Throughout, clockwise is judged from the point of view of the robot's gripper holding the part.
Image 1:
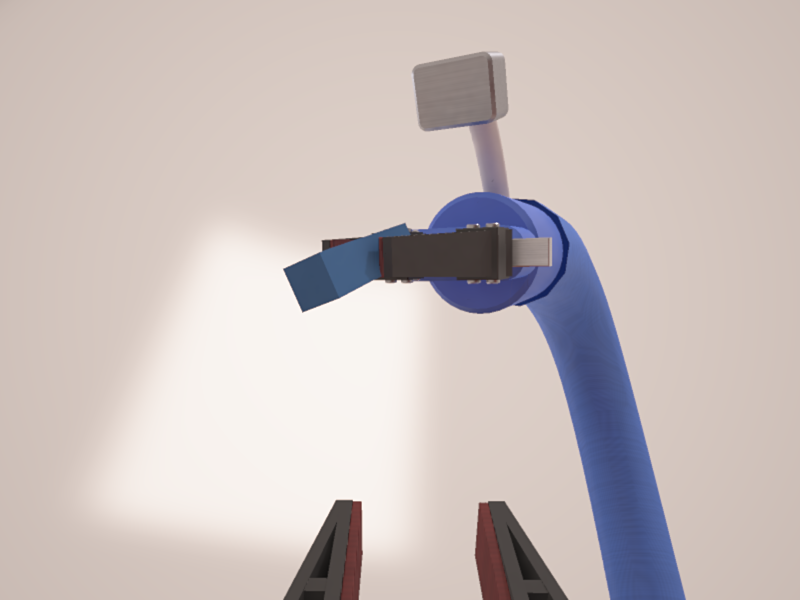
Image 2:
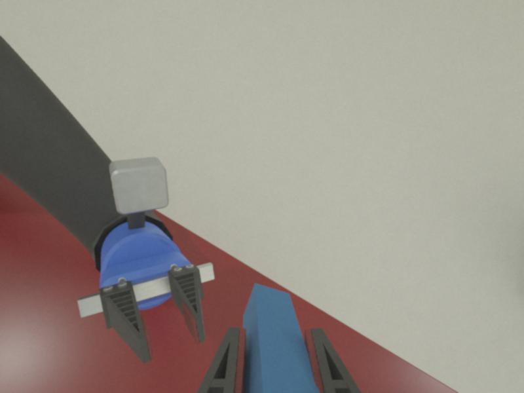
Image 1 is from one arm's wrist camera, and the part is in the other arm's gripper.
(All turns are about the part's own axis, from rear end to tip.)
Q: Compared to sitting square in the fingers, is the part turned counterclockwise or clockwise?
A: clockwise

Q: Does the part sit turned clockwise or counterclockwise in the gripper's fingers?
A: clockwise
